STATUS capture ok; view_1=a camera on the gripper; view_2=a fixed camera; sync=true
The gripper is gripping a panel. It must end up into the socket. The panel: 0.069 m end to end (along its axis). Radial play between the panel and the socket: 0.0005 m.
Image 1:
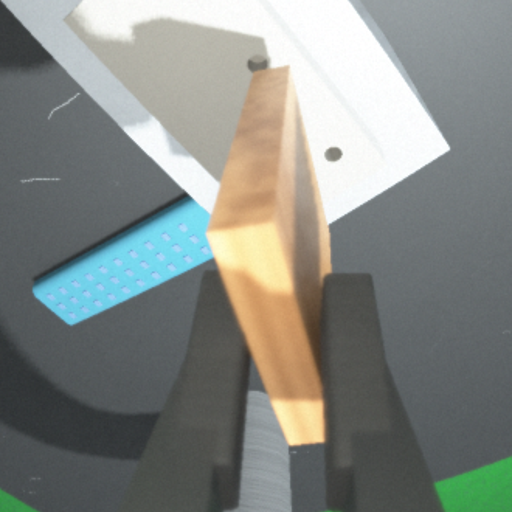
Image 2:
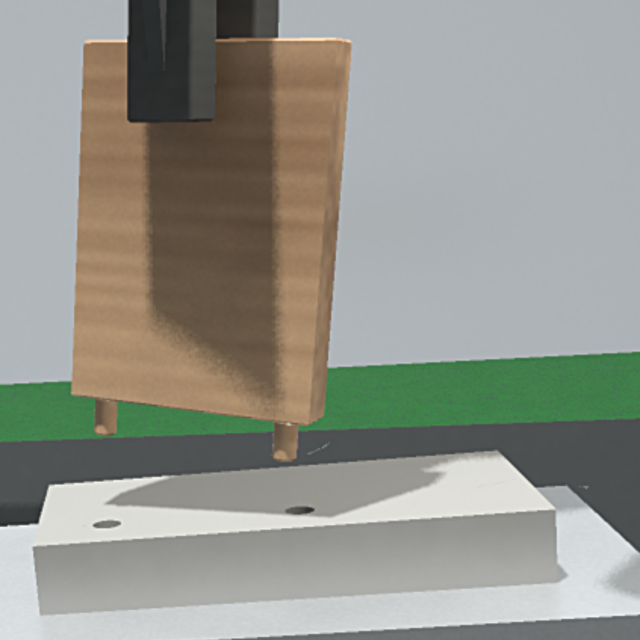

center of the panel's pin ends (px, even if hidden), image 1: (294, 142)
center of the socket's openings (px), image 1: (297, 111)
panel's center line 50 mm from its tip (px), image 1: (287, 273)
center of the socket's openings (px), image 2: (202, 517)
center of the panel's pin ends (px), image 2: (191, 446)
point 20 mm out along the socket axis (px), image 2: (193, 406)
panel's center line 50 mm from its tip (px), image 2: (207, 157)
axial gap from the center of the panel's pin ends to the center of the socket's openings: 12 mm
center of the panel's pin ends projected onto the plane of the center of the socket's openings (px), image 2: (196, 514)
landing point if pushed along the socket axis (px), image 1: (292, 118)
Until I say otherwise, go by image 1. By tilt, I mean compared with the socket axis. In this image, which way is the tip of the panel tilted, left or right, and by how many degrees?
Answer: Right, 4.0 degrees
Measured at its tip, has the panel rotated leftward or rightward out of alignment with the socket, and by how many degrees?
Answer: Rightward, 4.0°
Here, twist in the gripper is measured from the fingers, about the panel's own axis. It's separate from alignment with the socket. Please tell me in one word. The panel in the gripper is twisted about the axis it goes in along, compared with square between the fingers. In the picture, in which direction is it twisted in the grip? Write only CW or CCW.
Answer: CCW
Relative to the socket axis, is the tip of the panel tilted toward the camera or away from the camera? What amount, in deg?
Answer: away, 6.4°
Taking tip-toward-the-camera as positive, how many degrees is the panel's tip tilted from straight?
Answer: -6.4 degrees
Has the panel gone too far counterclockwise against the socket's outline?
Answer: No
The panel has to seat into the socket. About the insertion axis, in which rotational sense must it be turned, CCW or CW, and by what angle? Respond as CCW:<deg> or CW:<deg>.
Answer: CCW:23.7
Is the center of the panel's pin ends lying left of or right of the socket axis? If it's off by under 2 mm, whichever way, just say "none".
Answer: none
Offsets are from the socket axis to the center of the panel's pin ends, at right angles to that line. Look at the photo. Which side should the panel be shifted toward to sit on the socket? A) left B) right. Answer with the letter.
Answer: B
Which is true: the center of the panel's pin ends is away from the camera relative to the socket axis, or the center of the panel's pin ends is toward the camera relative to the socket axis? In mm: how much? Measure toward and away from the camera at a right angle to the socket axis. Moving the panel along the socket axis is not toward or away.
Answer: away, 2 mm
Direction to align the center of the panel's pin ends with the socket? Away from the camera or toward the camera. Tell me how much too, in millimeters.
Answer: toward, 2 mm
